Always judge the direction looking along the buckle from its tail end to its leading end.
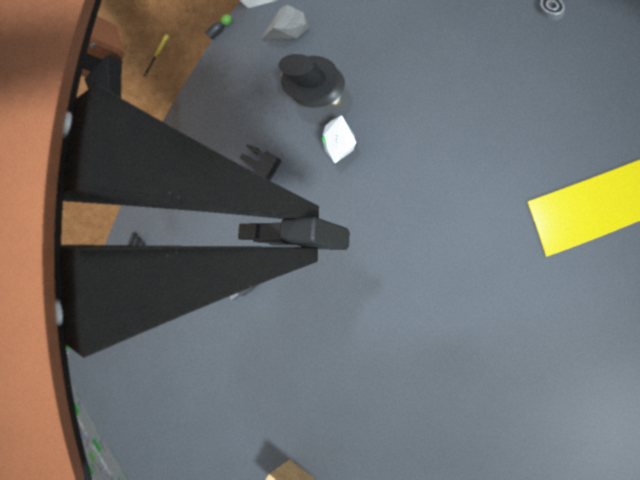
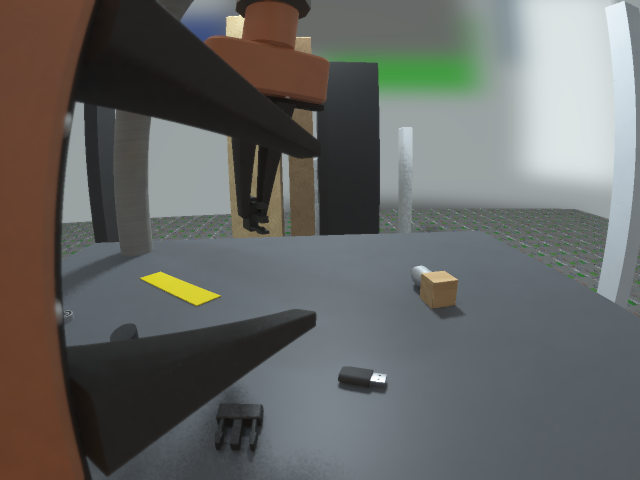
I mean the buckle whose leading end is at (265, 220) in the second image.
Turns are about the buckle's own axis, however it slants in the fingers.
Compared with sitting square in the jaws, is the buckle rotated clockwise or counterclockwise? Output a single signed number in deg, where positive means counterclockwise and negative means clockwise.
-5.9
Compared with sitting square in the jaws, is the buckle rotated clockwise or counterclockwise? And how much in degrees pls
5.9 degrees clockwise
